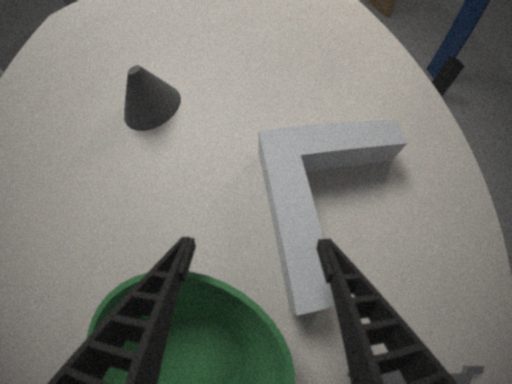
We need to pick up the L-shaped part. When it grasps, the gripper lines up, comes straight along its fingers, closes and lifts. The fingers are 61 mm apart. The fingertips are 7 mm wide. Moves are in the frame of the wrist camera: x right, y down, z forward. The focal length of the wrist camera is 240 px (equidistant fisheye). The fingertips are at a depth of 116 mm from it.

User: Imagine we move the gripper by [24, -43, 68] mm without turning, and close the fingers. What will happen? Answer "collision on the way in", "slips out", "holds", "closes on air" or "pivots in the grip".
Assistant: holds

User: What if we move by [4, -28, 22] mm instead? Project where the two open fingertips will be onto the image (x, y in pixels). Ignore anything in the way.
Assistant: [211, 186] and [315, 187]

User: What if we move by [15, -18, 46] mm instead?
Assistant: [232, 202] and [320, 203]

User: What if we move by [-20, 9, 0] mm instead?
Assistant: [159, 256] and [276, 261]
